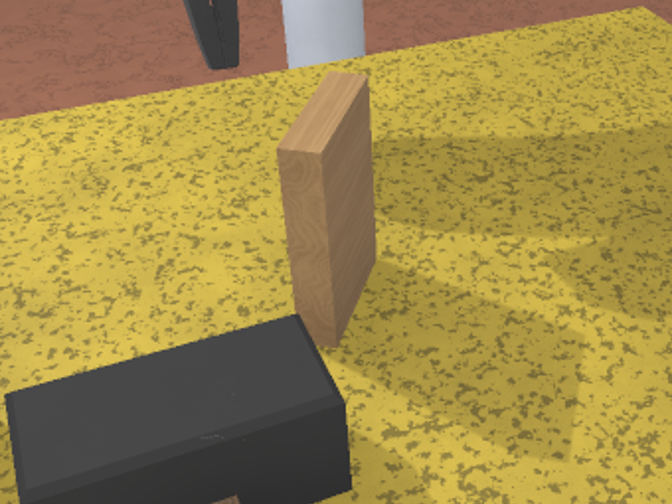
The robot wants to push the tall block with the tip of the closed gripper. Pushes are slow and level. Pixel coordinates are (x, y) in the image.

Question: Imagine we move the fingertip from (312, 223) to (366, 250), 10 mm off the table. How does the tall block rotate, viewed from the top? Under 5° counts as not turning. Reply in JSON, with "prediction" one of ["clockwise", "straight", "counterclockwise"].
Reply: {"prediction": "clockwise"}
